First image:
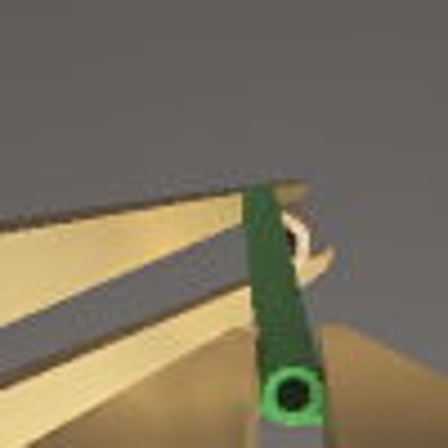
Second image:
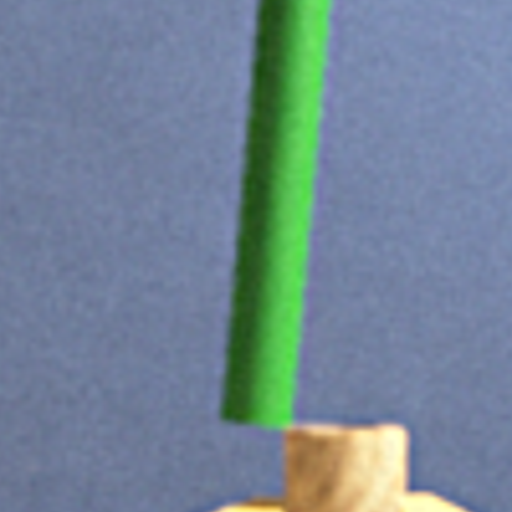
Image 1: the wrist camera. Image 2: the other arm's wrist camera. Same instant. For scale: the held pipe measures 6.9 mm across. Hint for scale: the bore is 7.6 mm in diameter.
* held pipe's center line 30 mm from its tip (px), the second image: (283, 117)
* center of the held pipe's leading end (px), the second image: (255, 424)
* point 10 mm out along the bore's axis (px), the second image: (345, 327)
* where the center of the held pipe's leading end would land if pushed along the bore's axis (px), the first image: (259, 202)
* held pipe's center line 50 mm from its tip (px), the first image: (269, 259)
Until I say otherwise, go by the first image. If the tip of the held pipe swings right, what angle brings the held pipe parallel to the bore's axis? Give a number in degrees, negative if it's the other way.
2
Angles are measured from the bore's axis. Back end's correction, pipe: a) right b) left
b
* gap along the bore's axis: 0.4 mm
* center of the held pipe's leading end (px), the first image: (259, 202)
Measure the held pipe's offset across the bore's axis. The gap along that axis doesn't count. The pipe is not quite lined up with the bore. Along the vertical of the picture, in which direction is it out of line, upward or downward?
Upward
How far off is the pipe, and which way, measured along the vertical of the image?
8.1 mm toward the top
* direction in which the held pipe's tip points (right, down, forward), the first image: [-0.09, -0.25, 0.96]
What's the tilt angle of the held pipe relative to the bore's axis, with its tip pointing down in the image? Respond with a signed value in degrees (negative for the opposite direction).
-4
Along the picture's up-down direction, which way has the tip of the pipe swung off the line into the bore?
Upward
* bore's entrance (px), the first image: (278, 245)
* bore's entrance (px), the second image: (344, 429)
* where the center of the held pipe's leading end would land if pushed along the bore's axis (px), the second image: (255, 428)
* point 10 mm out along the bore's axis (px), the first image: (278, 252)
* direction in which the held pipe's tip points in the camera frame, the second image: [-0.10, 0.99, 0.05]
